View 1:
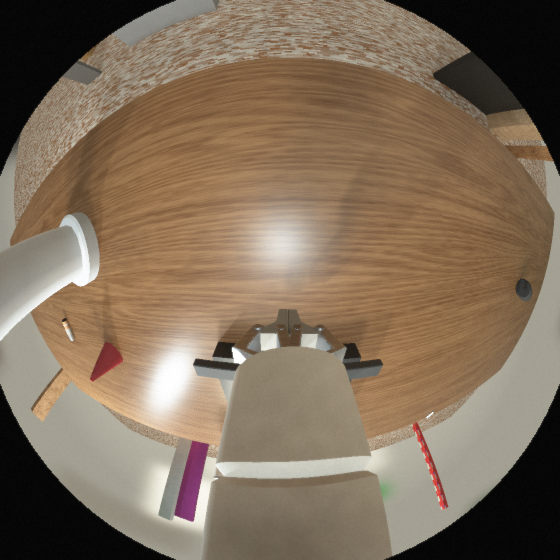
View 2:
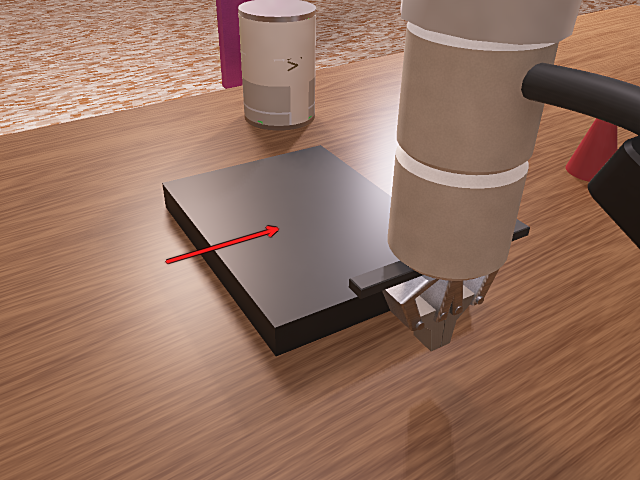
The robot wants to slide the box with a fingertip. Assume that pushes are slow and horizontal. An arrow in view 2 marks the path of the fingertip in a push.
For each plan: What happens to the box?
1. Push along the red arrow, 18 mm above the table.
It slides along with almost no turn.
